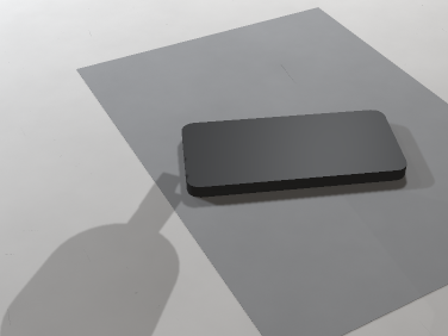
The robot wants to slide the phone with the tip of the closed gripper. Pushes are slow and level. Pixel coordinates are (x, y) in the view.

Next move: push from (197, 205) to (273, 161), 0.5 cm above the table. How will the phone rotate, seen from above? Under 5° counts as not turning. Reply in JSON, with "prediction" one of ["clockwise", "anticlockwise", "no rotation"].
{"prediction": "clockwise"}
